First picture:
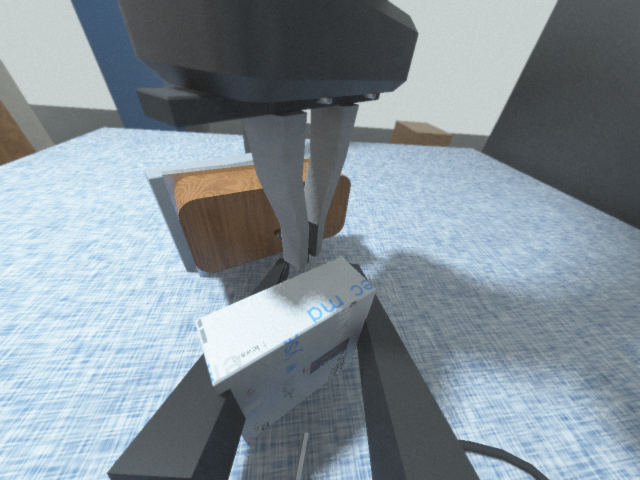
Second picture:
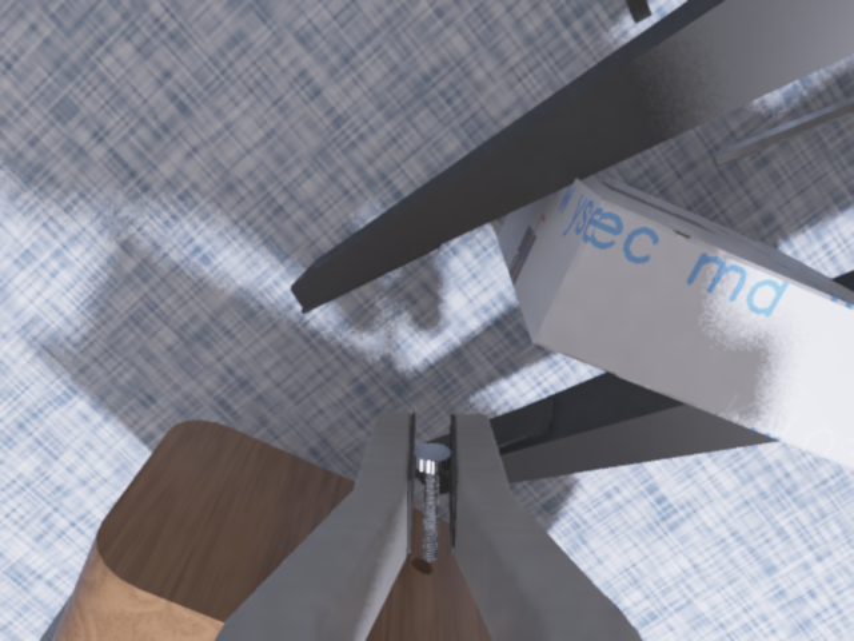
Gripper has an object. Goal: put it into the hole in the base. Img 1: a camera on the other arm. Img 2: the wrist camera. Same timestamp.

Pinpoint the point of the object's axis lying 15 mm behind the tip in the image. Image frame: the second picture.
[431, 492]
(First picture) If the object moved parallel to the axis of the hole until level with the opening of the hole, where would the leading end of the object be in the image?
[276, 233]
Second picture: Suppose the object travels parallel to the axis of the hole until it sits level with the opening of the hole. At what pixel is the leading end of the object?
[426, 564]
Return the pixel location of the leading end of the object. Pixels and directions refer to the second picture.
[429, 558]
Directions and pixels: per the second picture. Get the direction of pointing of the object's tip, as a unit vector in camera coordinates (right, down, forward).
[-0.02, 0.95, 0.32]
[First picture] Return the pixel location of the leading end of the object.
[277, 234]
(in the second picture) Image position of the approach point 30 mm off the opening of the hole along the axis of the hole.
[494, 444]
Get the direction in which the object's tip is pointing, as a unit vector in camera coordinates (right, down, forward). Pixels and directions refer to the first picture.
[-0.83, -0.40, 0.39]
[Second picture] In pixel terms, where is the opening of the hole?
[422, 564]
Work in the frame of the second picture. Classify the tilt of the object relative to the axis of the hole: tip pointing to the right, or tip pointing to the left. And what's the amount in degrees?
24 degrees right
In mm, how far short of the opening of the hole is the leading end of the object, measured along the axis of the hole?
2 mm
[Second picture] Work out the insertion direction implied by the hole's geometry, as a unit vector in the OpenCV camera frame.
[-0.45, 0.84, 0.30]
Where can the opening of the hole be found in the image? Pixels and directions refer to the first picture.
[277, 232]
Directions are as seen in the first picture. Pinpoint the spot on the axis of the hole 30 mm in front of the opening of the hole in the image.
[296, 260]
